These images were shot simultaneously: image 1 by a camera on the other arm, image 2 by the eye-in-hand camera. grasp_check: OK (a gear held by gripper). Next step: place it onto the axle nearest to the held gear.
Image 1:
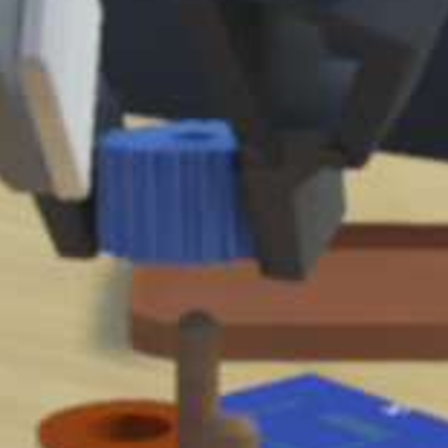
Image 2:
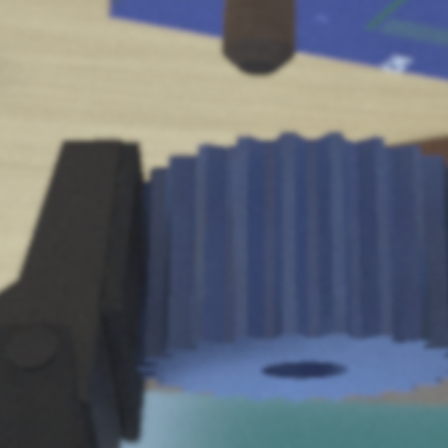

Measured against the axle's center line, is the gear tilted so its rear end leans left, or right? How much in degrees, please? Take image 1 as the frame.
1.4 degrees left
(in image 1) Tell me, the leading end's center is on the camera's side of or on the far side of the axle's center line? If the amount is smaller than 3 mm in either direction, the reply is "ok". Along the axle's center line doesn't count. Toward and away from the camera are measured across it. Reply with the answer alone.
Far side
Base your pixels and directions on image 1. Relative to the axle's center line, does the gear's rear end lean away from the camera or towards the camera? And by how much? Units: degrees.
0.8 degrees away
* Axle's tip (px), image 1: [197, 313]
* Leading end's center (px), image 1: [194, 244]
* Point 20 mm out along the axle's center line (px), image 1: [196, 206]
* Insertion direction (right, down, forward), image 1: [-0.02, 0.96, 0.28]
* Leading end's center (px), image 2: [302, 186]
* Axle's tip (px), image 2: [258, 68]
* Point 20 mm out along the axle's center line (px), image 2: [252, 246]
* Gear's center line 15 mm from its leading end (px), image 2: [304, 320]
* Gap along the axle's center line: 0.0107 m
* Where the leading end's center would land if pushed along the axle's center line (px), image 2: [304, 97]
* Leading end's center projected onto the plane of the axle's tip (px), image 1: [194, 299]
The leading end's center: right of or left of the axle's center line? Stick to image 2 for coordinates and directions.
Right
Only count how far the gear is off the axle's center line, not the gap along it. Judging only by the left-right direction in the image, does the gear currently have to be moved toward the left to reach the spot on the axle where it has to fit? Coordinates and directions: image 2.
Yes
